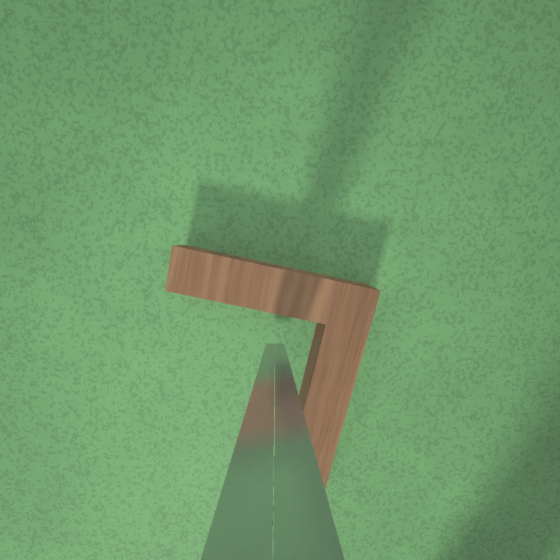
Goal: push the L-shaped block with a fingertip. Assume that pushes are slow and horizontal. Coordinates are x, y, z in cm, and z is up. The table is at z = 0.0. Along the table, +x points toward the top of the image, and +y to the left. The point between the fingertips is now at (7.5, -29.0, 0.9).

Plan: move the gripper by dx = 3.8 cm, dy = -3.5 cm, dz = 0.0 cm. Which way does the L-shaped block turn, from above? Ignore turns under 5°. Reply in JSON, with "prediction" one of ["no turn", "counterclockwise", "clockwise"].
{"prediction": "clockwise"}

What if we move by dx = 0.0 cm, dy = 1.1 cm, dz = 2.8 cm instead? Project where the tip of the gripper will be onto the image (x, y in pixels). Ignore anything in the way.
(251, 370)
